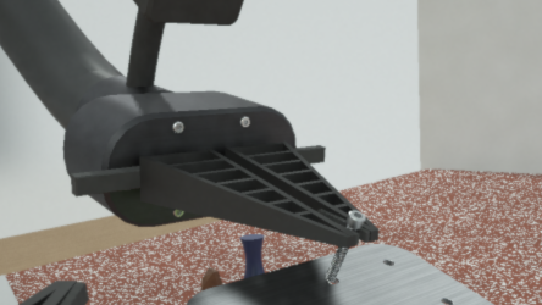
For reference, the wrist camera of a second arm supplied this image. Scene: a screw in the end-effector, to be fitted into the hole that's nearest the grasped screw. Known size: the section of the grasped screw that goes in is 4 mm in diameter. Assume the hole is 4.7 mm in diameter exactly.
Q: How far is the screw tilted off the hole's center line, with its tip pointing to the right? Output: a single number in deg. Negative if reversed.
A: -9
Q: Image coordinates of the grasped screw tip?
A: (329, 278)
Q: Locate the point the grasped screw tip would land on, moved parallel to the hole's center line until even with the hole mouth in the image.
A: (329, 279)
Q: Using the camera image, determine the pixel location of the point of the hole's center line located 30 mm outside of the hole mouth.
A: (347, 209)
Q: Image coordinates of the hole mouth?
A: (332, 280)
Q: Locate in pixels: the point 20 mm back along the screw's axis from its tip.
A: (347, 238)
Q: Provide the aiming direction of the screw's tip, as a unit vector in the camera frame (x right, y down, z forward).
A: [-0.33, 0.78, 0.54]
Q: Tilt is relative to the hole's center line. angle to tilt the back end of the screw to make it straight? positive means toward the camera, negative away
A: -8°
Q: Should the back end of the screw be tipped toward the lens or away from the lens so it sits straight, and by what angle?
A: Away from the lens, 8°
